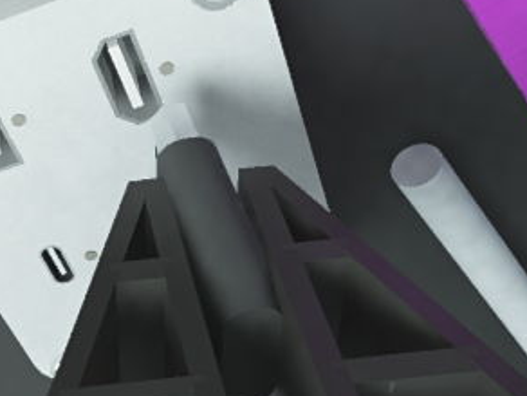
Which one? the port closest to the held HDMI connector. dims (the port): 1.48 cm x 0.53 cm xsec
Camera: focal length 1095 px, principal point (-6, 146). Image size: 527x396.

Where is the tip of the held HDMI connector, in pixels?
(165, 146)
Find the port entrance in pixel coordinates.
(127, 81)
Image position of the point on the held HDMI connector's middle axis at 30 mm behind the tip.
(237, 327)
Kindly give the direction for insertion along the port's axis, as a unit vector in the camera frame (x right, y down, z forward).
[-0.06, -0.68, 0.73]
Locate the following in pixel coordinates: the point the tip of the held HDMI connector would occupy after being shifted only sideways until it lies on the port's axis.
(138, 128)
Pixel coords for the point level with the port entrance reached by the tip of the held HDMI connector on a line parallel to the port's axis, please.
(153, 99)
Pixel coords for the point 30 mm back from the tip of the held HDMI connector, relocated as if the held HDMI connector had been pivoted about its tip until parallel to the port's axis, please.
(214, 334)
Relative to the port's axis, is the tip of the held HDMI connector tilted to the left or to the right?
left
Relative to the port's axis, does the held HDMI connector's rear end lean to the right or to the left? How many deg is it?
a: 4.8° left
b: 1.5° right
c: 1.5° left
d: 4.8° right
d
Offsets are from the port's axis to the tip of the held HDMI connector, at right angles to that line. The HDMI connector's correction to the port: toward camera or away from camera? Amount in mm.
Toward camera, 4.2 mm.
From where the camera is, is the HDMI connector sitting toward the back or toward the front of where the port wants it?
back
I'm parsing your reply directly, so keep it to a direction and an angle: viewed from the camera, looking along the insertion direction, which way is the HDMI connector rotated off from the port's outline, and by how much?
clockwise 16.4°
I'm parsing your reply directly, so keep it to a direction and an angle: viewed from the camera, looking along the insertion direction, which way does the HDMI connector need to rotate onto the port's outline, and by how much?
counterclockwise 16.4°
